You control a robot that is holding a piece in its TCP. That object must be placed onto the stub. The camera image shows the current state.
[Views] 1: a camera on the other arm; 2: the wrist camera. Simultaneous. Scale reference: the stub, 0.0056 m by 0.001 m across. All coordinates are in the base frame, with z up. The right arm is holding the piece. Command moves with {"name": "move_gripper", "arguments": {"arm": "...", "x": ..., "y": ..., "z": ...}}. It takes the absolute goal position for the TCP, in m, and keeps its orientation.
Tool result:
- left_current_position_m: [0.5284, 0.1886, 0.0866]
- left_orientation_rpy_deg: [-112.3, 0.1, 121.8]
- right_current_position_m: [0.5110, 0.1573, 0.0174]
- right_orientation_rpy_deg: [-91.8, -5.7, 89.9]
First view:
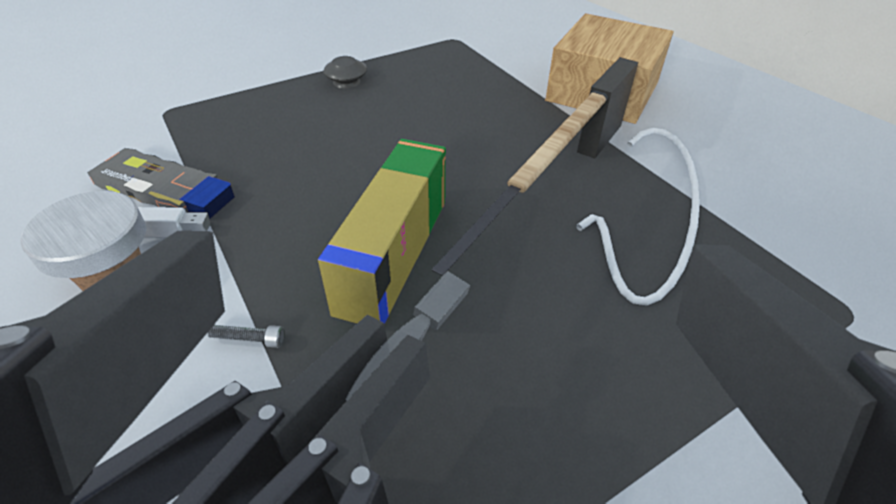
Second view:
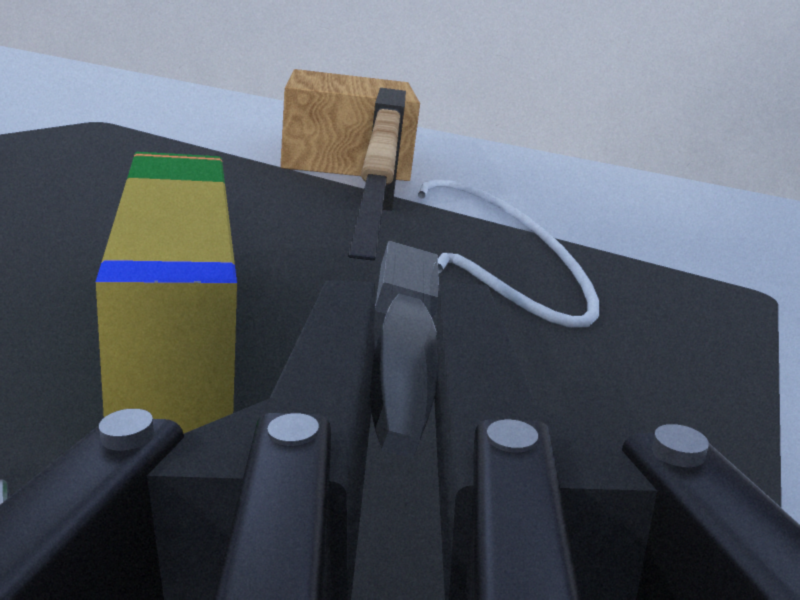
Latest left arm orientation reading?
[-112.3, 0.1, 121.8]
